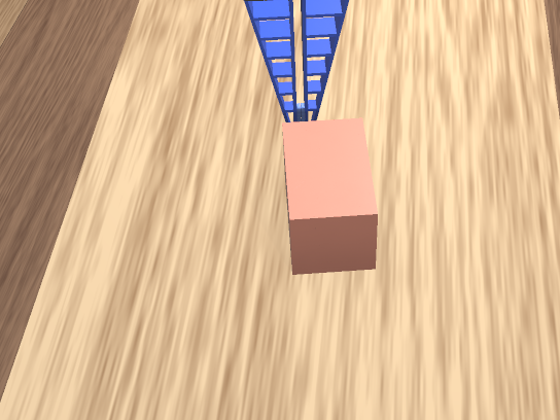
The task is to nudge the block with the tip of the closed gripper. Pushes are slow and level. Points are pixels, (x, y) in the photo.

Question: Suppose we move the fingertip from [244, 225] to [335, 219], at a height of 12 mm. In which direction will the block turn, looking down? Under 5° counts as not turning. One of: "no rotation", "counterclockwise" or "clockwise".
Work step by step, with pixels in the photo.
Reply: In the photo, it goes mostly right.
The center of mass is at [328, 194]. Projected to the push's height, it's at [328, 208].
The push's line passes below the center of mass.
Pushing right, below the center of mass, turns it counterclockwise.
Answer: counterclockwise
